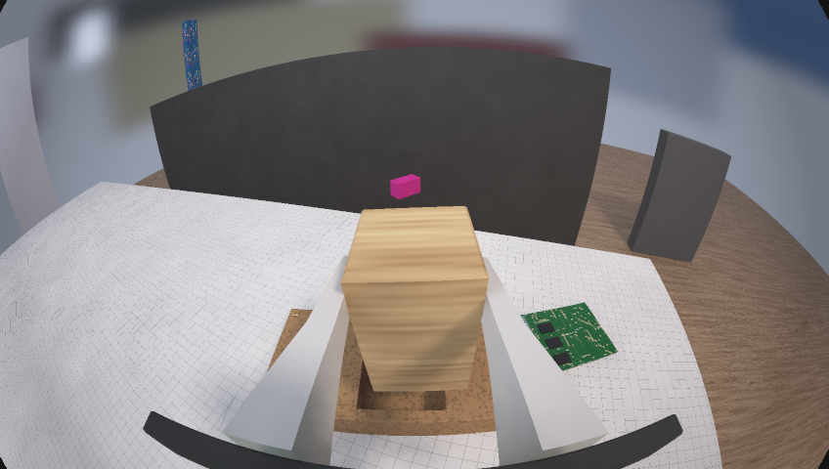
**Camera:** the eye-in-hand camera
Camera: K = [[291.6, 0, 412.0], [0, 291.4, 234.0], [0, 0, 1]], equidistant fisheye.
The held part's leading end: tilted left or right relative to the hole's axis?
Right
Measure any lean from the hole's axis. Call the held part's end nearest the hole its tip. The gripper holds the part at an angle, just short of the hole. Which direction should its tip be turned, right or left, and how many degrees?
Left, 2 degrees
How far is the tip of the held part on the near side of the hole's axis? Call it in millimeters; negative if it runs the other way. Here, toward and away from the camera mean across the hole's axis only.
0.0
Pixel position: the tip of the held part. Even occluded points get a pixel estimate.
(419, 355)
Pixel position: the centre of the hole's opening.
(402, 373)
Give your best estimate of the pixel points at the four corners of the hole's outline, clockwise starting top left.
(365, 340), (441, 341), (446, 409), (356, 408)
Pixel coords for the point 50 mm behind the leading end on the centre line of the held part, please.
(416, 278)
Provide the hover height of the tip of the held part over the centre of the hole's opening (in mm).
17.5 mm
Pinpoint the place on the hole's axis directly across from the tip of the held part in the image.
(400, 355)
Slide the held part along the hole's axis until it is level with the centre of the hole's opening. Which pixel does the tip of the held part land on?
(419, 373)
